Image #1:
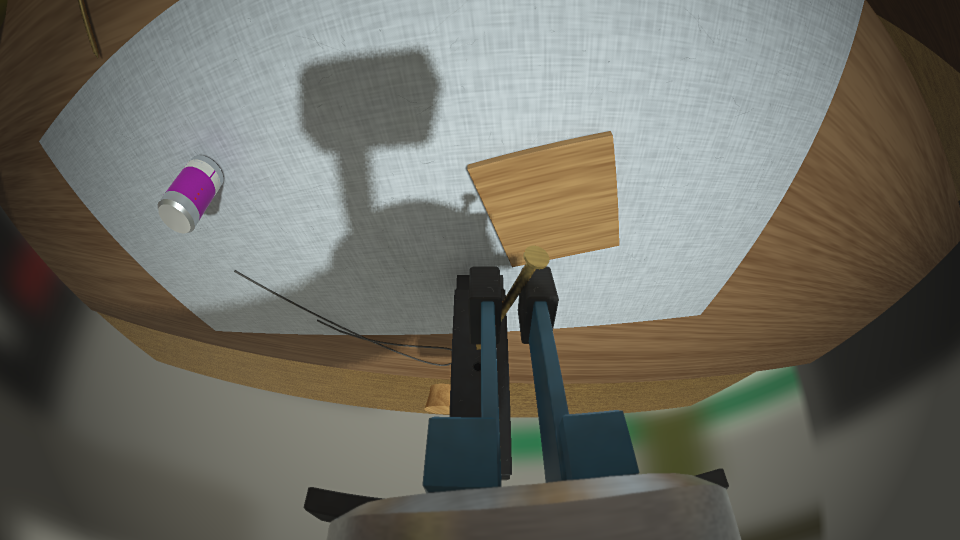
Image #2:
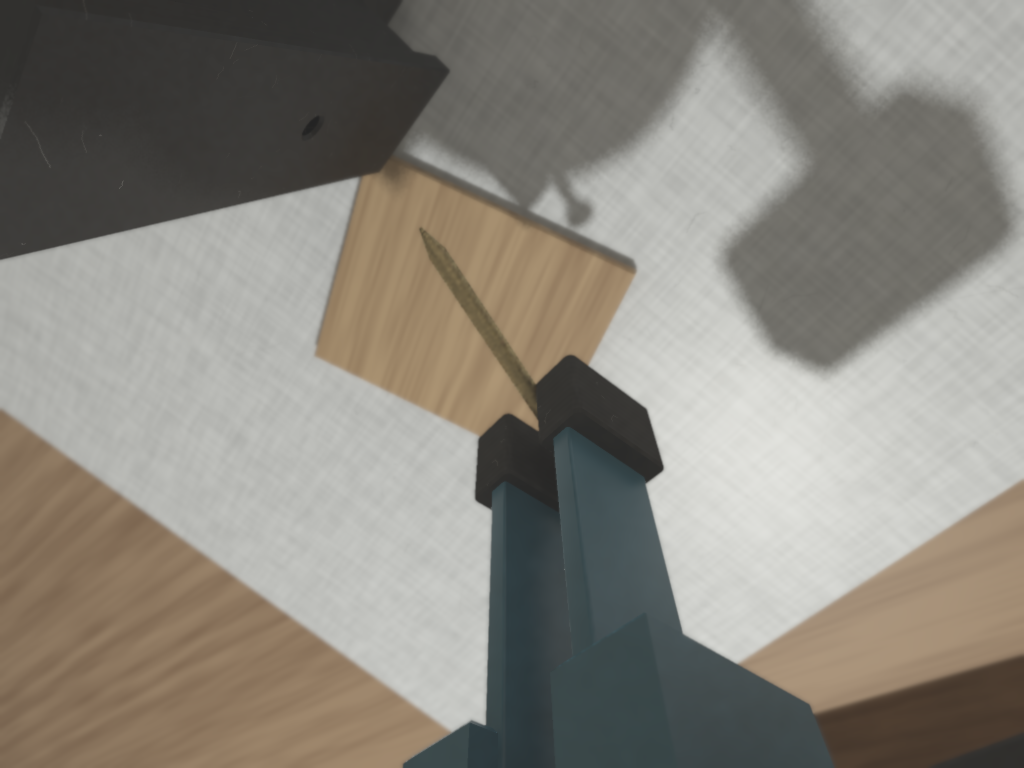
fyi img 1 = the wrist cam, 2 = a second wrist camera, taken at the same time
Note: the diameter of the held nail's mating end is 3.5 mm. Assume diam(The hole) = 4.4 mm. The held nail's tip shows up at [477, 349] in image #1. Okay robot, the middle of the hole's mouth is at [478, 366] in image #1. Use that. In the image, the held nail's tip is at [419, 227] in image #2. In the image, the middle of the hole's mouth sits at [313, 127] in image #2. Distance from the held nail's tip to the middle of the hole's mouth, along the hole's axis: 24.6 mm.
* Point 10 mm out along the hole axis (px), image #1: [477, 359]
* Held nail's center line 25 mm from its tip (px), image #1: [492, 326]
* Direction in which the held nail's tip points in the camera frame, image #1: [-0.25, 0.56, 0.79]
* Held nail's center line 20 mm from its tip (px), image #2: [483, 322]
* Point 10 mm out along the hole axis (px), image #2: [357, 169]
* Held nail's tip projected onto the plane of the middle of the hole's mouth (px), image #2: [311, 126]
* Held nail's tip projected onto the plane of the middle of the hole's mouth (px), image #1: [477, 367]
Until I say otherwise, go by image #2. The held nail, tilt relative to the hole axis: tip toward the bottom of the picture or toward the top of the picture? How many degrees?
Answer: 13.6° up
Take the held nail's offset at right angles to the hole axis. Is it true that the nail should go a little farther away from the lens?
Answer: Yes
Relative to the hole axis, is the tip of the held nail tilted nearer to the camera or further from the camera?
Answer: Nearer
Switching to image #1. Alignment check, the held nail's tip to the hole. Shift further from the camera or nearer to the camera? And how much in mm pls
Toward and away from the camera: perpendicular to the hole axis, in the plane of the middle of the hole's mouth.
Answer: 0.7 mm further
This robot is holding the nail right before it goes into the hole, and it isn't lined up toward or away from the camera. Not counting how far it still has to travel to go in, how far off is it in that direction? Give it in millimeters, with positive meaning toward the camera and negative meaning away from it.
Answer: +0.7 mm
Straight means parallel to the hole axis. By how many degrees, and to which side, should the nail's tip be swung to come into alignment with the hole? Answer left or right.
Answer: 14.3 degrees, right
